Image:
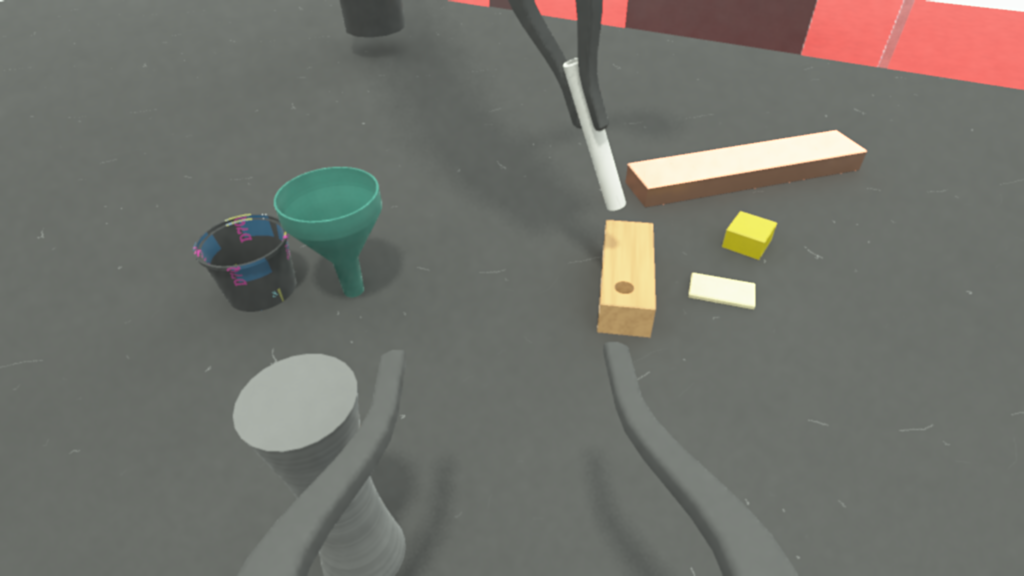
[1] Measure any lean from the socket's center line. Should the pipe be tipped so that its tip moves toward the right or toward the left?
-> Its tip should move toward the left.
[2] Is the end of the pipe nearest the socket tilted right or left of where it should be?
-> right
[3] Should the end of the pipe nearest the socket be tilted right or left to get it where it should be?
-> left
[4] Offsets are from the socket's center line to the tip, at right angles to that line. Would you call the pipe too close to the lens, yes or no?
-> No
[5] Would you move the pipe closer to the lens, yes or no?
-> Yes
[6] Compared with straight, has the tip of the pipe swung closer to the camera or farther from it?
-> closer
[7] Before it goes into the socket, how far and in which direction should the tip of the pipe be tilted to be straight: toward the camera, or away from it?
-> 4° away from the camera
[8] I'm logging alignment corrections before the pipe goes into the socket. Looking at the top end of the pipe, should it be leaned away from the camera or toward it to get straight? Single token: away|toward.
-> toward
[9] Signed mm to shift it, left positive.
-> -8.4 mm
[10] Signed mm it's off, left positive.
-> 8.4 mm
